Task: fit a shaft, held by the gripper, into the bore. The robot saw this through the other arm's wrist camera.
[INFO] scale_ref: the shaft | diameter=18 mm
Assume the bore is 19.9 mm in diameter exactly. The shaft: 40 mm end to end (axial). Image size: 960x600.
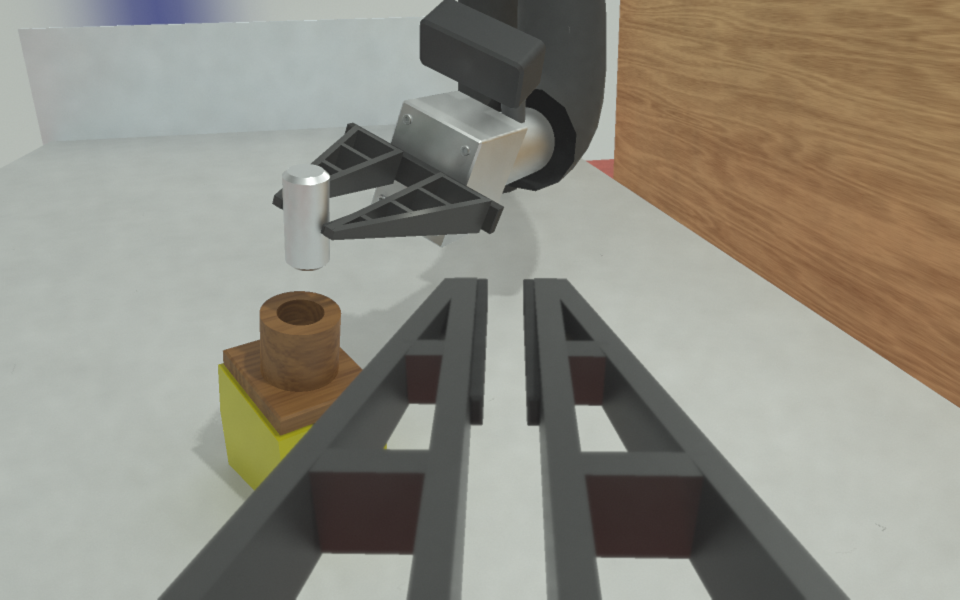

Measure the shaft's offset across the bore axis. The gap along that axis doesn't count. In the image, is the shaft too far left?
No

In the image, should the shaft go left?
Yes

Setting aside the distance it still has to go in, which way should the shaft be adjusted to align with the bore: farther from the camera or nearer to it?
Nearer

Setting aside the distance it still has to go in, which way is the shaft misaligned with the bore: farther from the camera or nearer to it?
Farther

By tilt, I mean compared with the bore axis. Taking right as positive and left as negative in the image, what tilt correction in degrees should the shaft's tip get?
-2°

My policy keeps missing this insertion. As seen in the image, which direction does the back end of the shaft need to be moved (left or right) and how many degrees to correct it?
Right, 2 degrees
